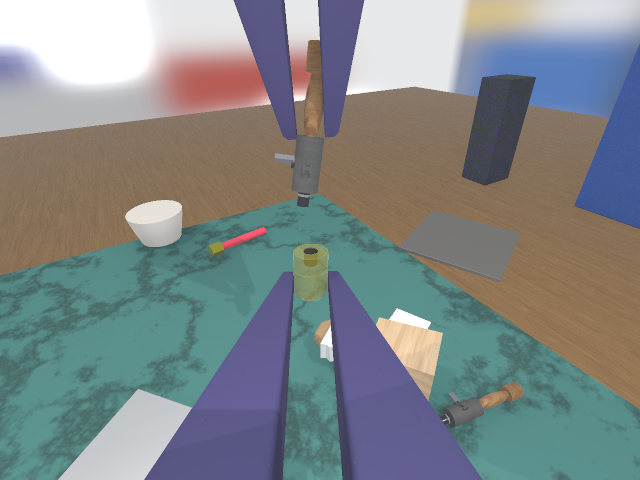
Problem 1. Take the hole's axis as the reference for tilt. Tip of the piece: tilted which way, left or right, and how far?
7° to the left
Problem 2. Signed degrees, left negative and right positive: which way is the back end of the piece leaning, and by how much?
+7°
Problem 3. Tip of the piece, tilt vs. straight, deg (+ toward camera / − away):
5°
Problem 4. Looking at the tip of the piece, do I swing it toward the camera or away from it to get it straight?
Away
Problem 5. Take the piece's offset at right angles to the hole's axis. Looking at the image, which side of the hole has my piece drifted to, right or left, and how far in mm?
Left, 3.3 mm
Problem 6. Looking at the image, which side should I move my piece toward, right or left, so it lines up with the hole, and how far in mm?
Right, 3.3 mm
